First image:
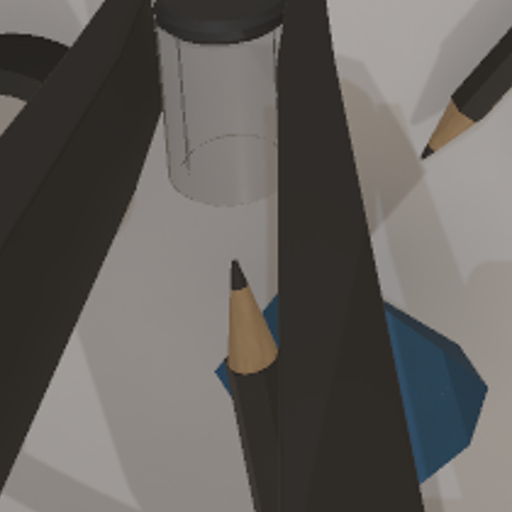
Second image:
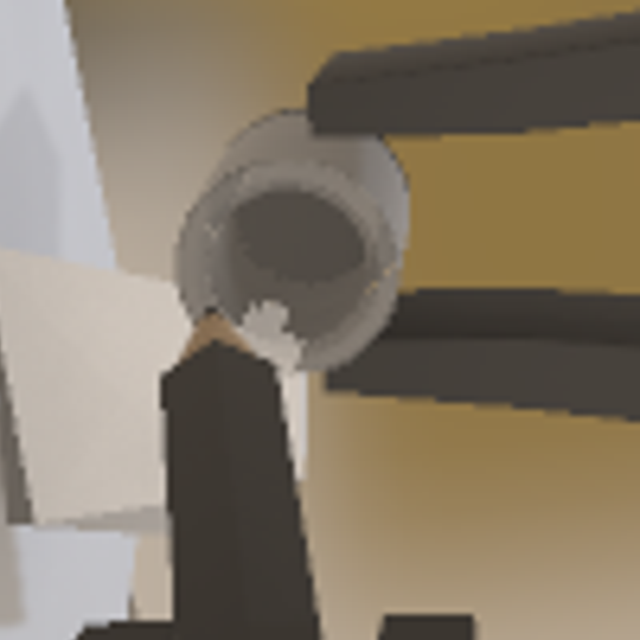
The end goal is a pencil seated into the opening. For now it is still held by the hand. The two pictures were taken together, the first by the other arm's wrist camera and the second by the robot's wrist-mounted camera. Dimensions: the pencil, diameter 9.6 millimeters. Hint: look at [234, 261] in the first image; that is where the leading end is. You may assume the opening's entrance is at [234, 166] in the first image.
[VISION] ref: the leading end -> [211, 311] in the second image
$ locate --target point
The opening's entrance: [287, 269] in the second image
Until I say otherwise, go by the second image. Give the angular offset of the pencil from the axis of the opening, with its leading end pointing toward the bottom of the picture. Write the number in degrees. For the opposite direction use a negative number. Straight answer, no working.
-8

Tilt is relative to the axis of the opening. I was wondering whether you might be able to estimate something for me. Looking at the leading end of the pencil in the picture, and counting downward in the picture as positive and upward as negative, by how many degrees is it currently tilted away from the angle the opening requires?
-8°
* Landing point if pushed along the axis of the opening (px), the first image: [227, 149]
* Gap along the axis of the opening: 20.9 mm
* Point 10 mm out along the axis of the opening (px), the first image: [237, 221]
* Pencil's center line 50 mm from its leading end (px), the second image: [245, 614]
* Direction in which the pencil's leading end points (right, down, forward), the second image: [-0.21, -0.37, 0.90]
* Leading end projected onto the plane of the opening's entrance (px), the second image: [237, 253]

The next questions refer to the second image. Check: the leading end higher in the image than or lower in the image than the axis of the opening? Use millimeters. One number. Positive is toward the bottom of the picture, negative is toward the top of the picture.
-1.5
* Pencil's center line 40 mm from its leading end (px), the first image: [275, 473]
